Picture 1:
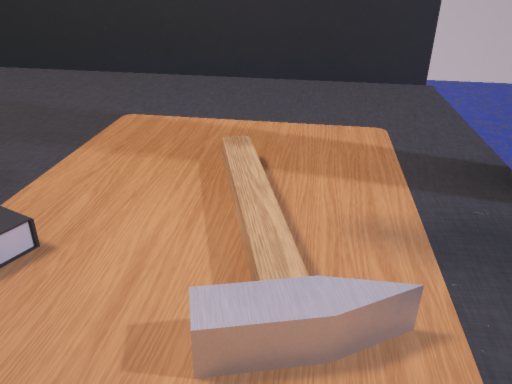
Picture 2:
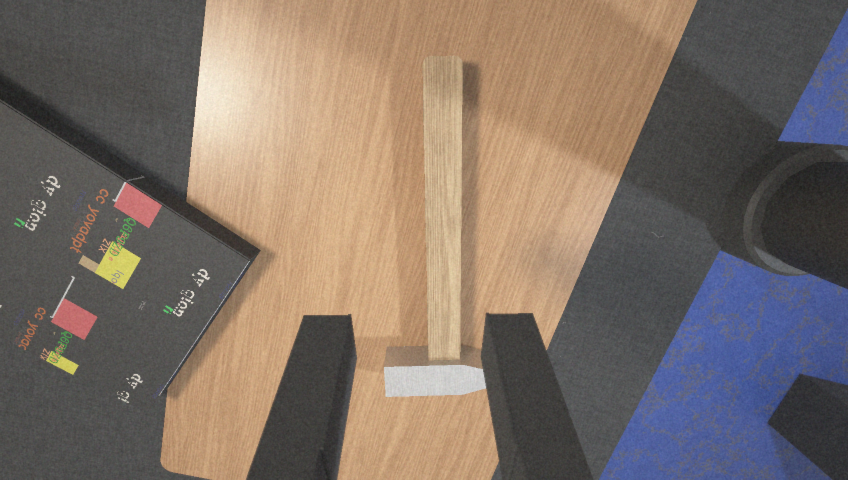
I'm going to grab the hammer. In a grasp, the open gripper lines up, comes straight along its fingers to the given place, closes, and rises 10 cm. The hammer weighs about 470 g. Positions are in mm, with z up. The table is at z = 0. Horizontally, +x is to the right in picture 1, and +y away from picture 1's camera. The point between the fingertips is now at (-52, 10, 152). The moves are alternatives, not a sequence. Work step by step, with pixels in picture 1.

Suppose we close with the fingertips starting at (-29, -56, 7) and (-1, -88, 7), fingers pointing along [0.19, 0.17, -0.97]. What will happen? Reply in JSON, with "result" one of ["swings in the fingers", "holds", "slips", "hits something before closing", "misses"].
Open fingertips: (265, 269) and (326, 311)
Their height above the table: 7 mm
Way in: a finger hits the hammer at (307, 293).
Answer: {"result": "hits something before closing"}

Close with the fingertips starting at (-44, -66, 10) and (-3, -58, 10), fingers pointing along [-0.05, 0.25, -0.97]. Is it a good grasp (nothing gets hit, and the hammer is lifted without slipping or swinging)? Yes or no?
Open fingertips: (235, 274) and (315, 265)
Their height above the table: 10 mm
Way in: clear.
The fingers overlap it by 12 mm from their tips.
Width at the pads: 23 mm
Once gripped, the pads press on it head-on.
Weight: about 470 g
Center of mass: (281, 301)
The pads can hold that.
Answer: Yes

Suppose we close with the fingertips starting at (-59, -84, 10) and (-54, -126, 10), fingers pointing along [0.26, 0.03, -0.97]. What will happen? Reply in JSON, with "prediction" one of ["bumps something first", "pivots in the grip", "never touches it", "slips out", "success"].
Open fingertips: (202, 299) and (202, 372)
Their height above the table: 10 mm
Way in: clear.
The fingers overlap it by 16 mm from their tips.
Width at the pads: 25 mm
Once gripped, the pads press on it head-on.
Weight: about 470 g
Center of mass: (281, 301)
The pads can hold that.
Answer: {"prediction": "success"}

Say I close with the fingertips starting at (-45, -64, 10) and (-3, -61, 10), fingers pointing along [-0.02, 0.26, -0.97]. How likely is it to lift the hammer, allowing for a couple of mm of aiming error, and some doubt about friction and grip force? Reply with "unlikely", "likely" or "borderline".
Open fingertips: (234, 272) and (316, 269)
Their height above the table: 10 mm
Way in: clear.
The fingers overlap it by 12 mm from their tips.
Width at the pads: 24 mm
Once gripped, the pads press on it head-on.
Weight: about 470 g
Center of mass: (281, 301)
The pads can hold that.
Answer: likely

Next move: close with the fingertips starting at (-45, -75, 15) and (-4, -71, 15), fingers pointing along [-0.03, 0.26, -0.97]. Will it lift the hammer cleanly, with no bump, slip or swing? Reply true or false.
Open fingertips: (232, 279) and (318, 274)
Their height above the table: 15 mm
Way in: clear.
The fingers overlap it by 8 mm from their tips.
Width at the pads: 24 mm
Once gripped, the pads press on it head-on.
Weight: about 470 g
Center of mass: (281, 301)
The pads can hold that.
Answer: true
